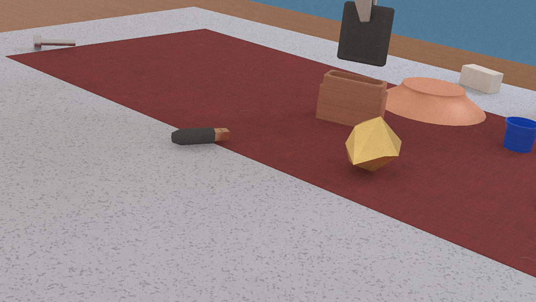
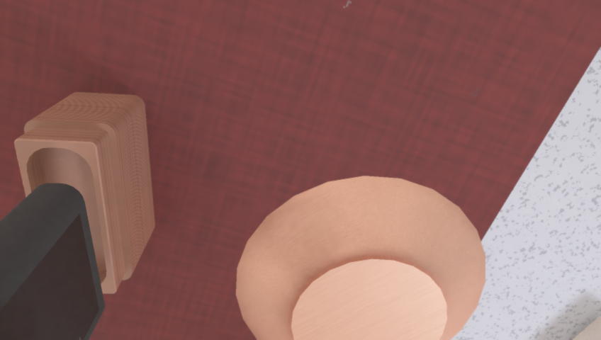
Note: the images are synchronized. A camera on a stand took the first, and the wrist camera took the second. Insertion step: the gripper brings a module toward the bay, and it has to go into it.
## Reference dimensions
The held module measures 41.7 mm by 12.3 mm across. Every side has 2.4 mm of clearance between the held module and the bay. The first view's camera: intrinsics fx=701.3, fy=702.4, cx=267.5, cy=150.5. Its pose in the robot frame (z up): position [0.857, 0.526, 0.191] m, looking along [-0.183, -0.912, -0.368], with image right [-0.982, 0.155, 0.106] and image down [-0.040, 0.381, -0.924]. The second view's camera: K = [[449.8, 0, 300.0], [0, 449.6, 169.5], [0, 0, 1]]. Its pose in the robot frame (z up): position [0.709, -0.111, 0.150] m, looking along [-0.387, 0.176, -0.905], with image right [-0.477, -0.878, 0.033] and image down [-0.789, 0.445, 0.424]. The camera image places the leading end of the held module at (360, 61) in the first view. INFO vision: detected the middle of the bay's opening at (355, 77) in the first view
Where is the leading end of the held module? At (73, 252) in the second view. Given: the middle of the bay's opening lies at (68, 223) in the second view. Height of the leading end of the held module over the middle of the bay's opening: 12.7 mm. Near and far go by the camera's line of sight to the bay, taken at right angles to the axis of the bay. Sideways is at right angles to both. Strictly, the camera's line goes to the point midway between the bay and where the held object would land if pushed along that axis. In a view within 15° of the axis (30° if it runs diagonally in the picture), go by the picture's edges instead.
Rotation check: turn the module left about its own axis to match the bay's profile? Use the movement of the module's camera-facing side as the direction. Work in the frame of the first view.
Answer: Yes

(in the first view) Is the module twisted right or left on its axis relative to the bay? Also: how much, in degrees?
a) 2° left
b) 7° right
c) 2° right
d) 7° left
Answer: c

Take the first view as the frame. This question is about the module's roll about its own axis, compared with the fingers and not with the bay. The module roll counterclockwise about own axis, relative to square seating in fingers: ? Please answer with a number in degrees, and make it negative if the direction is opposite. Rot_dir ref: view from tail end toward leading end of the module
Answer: -2

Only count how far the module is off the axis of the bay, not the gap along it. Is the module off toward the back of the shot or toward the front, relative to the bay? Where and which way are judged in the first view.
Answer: Toward the back

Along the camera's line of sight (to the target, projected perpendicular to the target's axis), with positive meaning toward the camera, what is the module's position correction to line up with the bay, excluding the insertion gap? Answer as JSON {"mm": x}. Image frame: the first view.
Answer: {"mm": 6.0}

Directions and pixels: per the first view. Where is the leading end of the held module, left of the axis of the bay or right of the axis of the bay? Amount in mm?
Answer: 2.1 mm right
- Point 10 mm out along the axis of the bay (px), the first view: (357, 66)
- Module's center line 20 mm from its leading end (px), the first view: (364, 38)
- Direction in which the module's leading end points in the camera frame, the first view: [-0.10, 0.93, 0.36]
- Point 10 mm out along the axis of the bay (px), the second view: (52, 243)
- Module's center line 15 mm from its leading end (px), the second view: (45, 290)
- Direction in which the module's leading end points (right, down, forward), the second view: [-0.03, -0.42, 0.91]
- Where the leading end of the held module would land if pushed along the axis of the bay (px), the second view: (92, 226)
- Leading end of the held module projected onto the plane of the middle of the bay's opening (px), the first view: (358, 76)
